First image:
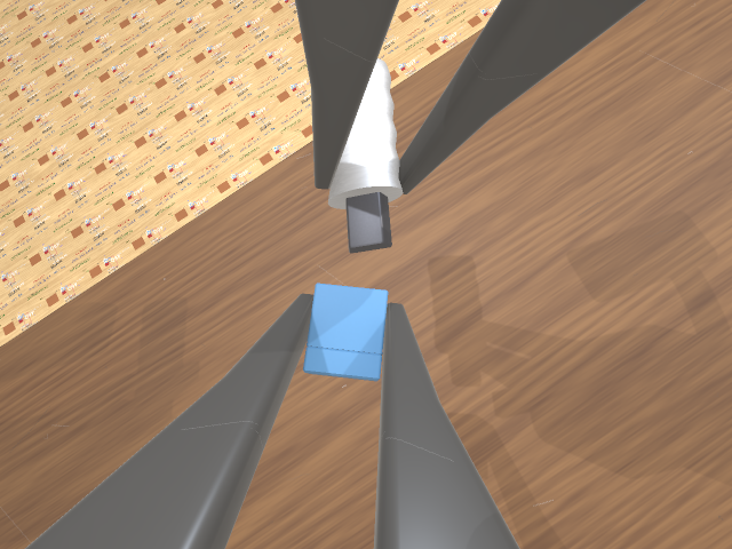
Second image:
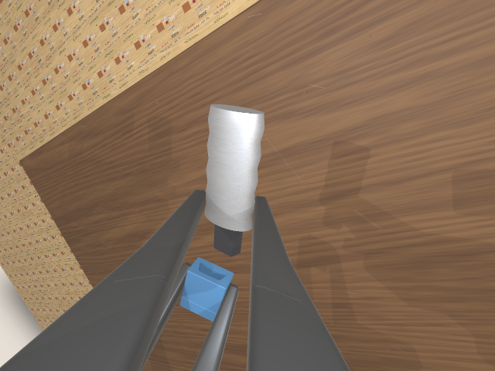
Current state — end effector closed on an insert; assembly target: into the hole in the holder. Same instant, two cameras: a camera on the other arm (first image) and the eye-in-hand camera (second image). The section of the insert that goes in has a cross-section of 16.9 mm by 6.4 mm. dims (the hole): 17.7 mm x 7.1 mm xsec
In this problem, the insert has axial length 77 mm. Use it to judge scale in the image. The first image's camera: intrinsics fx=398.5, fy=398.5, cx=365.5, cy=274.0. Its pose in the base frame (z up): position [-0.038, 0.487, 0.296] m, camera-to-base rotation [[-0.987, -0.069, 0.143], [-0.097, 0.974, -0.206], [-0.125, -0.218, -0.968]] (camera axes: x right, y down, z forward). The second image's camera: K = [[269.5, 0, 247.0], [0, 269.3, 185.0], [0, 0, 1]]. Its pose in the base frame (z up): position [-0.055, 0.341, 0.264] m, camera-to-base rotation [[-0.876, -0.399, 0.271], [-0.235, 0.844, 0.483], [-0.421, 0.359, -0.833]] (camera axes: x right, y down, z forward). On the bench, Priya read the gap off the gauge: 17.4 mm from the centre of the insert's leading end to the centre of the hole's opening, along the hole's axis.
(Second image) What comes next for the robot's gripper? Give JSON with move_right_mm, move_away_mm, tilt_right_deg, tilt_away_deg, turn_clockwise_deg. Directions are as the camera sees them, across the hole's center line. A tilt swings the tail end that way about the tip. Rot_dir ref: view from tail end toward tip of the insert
{"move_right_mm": -4.2, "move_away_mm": -1.0, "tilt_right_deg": 10, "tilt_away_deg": -1, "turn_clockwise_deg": -16}
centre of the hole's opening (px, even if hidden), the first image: (352, 291)
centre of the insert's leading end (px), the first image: (368, 248)
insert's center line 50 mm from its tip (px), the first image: (359, 130)
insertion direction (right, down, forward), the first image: [-0.11, 0.95, -0.28]
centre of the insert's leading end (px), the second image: (225, 249)
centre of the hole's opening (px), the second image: (211, 271)
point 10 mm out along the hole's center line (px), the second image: (215, 258)
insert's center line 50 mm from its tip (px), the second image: (232, 166)
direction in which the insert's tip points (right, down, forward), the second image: [-0.10, 0.91, 0.40]
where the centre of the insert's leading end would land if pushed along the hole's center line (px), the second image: (218, 272)
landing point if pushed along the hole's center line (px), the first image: (363, 293)
